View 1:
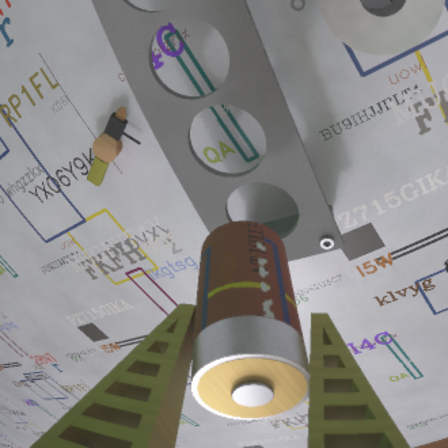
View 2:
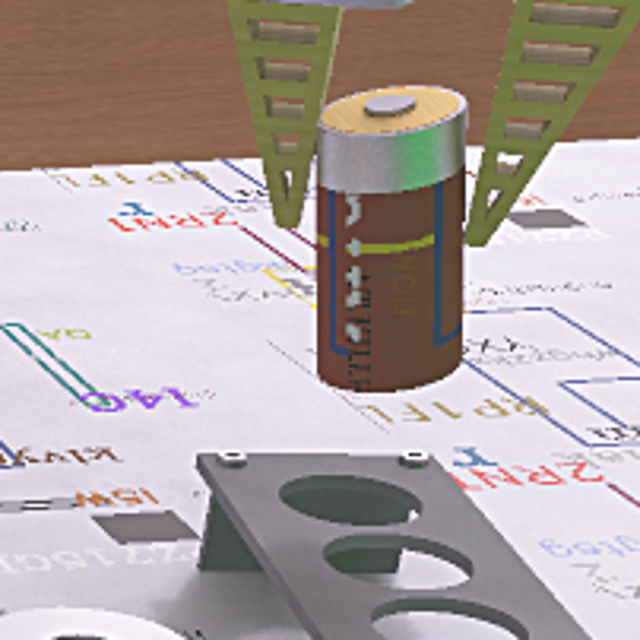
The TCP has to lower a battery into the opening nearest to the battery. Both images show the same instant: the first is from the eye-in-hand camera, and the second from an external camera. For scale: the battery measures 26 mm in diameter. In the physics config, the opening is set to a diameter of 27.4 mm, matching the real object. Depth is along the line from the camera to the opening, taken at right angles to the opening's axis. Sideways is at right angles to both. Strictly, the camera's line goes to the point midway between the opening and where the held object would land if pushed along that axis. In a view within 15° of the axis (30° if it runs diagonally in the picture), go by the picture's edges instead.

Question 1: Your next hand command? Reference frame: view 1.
Tilt the battery's rear end 9 degrees left and 8 degrees away from the camera, pivoting on its tip. Shift the battery 3.1 mm right and 4.9 mm away from the camera. Then slide it straight in.

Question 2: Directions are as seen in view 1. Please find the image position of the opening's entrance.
(262, 213)

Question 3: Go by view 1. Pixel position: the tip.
(243, 255)

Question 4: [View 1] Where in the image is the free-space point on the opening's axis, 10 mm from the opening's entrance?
(258, 230)

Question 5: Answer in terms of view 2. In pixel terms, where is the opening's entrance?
(350, 499)

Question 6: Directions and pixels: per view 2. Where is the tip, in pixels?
(389, 366)

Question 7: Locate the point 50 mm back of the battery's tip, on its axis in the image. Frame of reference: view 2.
(389, 109)

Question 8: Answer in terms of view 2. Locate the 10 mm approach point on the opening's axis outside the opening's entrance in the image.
(360, 451)

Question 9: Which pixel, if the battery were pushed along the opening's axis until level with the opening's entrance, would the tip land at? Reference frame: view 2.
(358, 510)

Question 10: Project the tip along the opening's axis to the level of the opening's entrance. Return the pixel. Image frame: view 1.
(256, 201)

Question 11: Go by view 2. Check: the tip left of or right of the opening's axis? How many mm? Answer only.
Right, 1.8 mm

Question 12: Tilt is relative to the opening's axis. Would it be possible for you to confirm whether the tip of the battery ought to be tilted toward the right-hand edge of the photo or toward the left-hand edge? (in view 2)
It ought to be tilted toward the left-hand edge.
